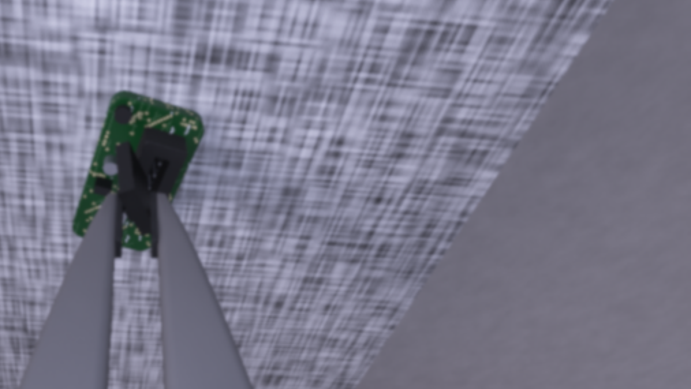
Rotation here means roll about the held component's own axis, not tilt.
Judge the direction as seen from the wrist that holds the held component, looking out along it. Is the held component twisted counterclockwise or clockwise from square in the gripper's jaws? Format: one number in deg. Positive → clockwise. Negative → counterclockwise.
-21
